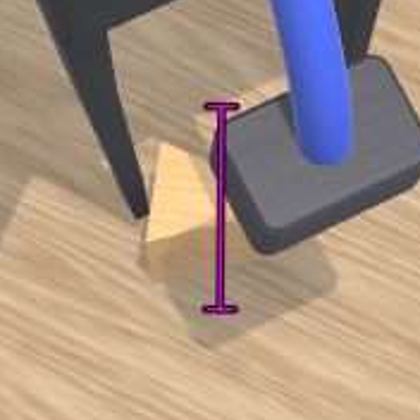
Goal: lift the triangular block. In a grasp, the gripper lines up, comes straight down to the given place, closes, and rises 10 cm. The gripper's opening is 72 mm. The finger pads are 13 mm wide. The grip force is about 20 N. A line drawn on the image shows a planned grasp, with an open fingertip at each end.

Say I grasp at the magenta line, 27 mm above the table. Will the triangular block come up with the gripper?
Yes
